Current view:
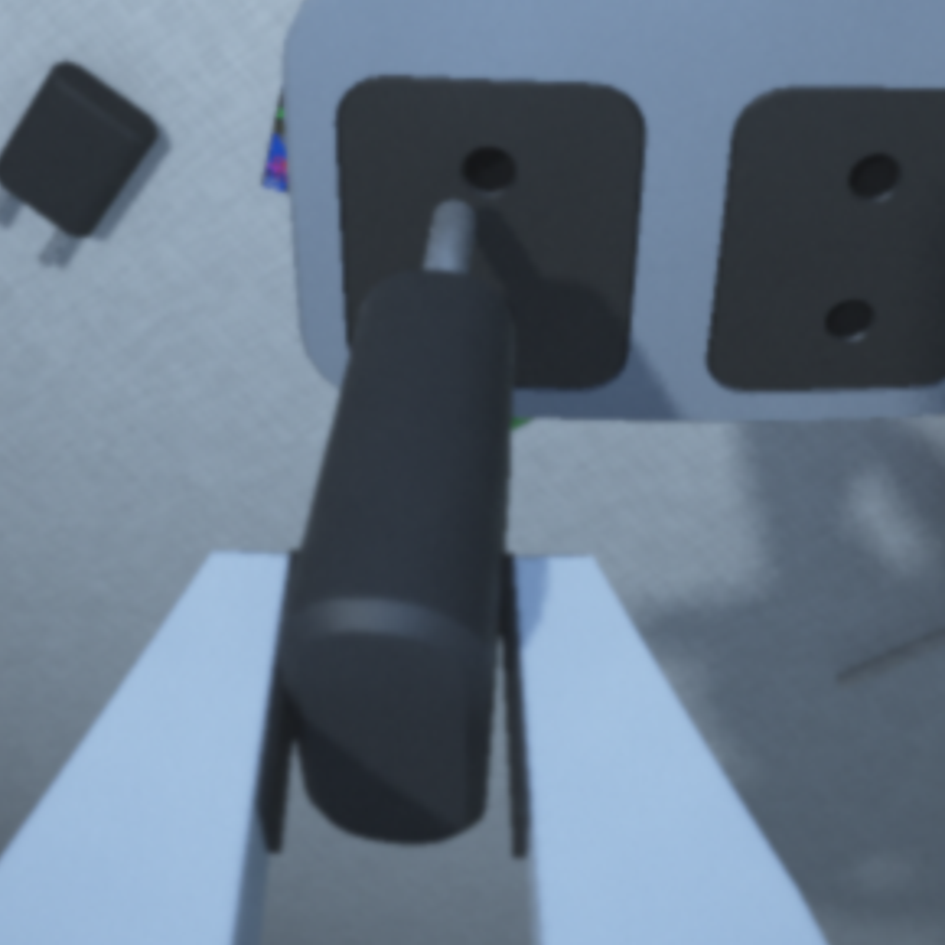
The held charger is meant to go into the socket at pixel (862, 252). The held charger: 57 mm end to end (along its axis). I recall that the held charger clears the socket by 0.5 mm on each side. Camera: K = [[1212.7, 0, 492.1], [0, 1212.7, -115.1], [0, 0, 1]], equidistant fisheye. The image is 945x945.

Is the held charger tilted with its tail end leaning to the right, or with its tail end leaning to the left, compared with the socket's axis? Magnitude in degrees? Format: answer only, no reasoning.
0 degrees

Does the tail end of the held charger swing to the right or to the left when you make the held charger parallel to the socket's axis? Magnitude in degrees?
0 degrees

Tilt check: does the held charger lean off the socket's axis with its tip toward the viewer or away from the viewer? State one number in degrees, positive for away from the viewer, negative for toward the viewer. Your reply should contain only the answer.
-1

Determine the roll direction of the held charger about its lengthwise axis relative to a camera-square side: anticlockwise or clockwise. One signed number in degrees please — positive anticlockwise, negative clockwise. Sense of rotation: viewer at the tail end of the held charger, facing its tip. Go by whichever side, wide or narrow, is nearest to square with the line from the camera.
7
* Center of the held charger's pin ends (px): (455, 290)
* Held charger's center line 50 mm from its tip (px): (398, 673)
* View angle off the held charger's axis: 36 degrees
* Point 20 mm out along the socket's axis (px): (903, 360)
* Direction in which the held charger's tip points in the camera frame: [0.06, -0.29, 0.96]
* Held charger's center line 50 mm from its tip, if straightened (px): (394, 663)
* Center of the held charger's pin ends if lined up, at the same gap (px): (874, 284)
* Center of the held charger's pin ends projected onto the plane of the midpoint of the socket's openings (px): (460, 258)
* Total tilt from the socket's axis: 1 degree
